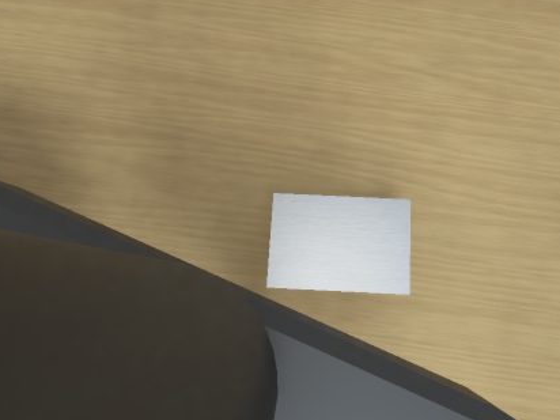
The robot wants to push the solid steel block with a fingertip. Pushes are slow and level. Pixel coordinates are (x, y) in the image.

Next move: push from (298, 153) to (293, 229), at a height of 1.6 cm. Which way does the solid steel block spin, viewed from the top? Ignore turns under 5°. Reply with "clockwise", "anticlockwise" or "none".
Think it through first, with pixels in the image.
In the image, it goes mostly down.
The center of mass is at (338, 245).
The push's line passes left of the center of mass.
Pushing down, left of the center of mass, turns it counterclockwise.
Answer: anticlockwise
